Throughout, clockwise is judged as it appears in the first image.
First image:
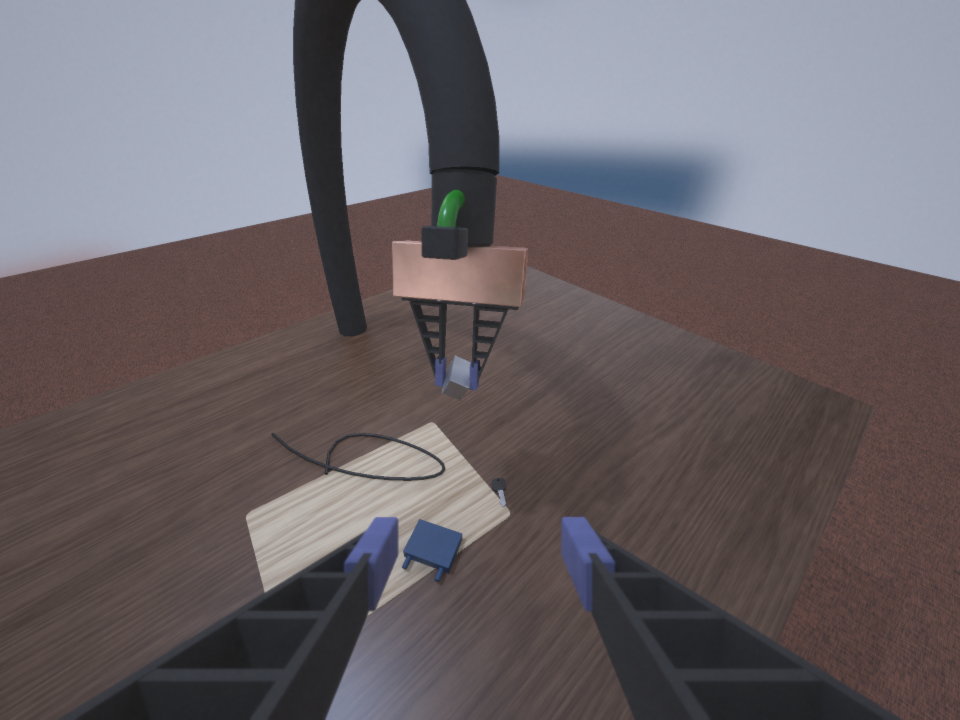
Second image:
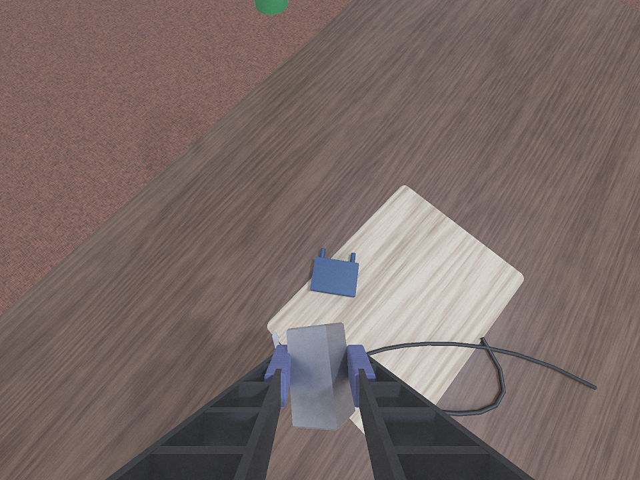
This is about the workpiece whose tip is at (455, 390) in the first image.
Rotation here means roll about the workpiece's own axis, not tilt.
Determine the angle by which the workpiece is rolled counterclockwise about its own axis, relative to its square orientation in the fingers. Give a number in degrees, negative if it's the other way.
-27
